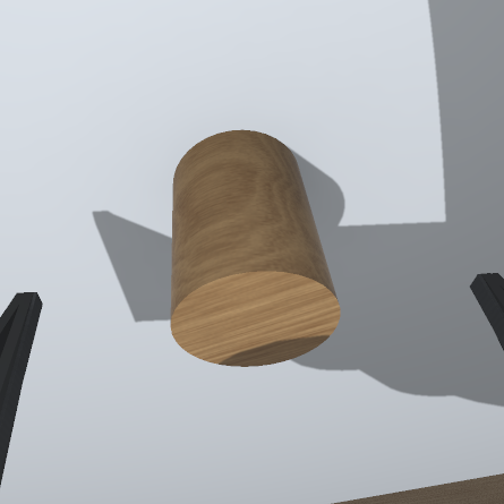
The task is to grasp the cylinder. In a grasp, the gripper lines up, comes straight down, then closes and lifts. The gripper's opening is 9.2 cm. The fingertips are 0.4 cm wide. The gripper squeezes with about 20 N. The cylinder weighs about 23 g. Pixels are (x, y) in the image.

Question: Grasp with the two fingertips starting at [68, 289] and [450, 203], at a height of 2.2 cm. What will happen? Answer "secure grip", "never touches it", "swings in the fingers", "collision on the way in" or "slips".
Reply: secure grip
